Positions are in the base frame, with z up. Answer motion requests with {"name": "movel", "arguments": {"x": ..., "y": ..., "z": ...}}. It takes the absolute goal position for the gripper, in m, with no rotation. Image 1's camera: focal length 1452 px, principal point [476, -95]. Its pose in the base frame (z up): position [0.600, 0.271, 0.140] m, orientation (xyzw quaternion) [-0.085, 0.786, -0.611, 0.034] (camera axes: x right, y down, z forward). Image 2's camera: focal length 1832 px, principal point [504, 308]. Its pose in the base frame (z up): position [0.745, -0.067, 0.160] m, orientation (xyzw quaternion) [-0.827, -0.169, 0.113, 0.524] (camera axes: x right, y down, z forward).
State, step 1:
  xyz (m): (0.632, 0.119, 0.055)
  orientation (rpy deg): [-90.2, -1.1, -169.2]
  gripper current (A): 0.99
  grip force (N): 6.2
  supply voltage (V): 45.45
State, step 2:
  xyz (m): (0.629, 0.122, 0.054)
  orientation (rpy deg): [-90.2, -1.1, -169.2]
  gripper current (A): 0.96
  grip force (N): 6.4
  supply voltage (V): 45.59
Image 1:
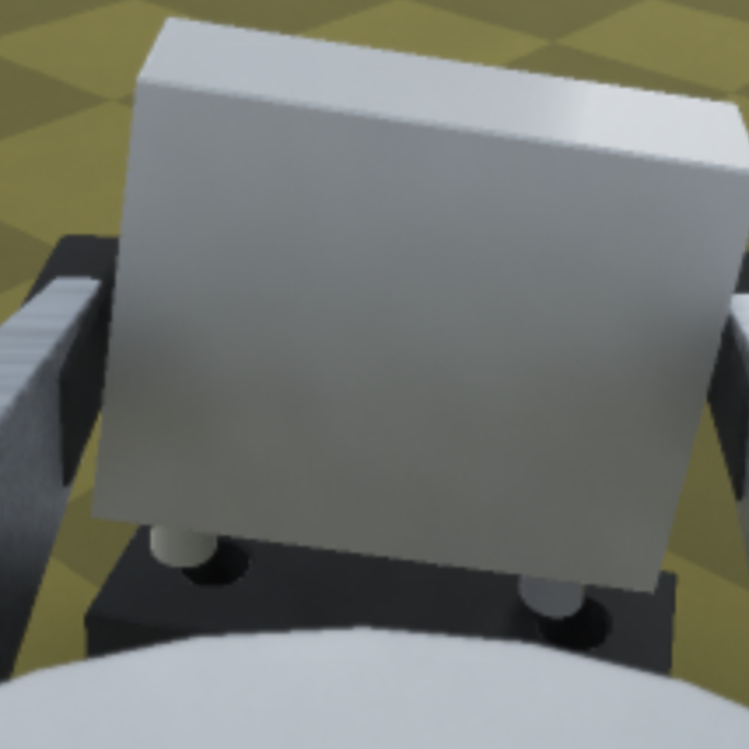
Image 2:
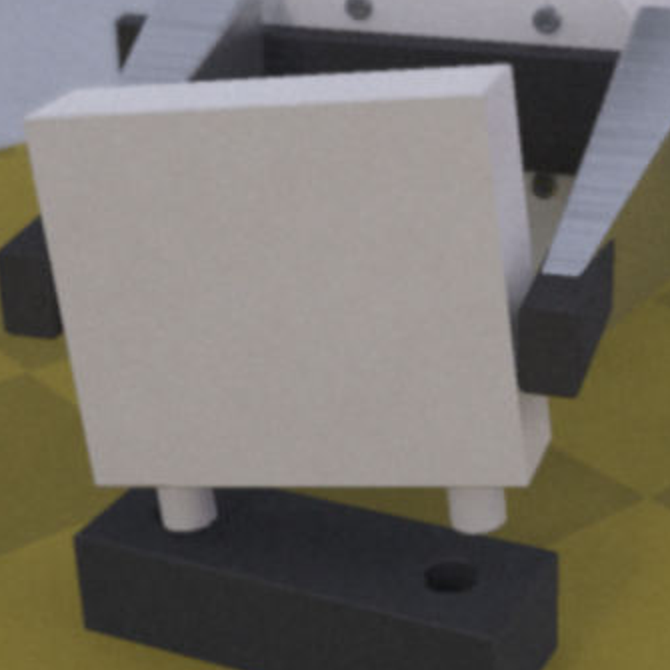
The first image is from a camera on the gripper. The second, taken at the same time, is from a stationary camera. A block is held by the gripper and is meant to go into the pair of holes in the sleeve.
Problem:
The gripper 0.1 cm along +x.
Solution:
{"name": "movel", "arguments": {"x": 0.630, "y": 0.122, "z": 0.054}}

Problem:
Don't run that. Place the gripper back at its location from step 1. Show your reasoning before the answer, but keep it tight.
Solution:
Now at (0.629, 0.122, 0.054)
Move by (0.003, -0.003, 0.001)
x: 0.629 + 0.003 = 0.632
y: 0.122 - 0.003 = 0.119
z: 0.054 + 0.001 = 0.055
Answer: {"name": "movel", "arguments": {"x": 0.632, "y": 0.119, "z": 0.055}}

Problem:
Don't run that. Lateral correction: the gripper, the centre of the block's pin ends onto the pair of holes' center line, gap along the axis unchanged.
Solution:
{"name": "movel", "arguments": {"x": 0.626, "y": 0.121, "z": 0.054}}
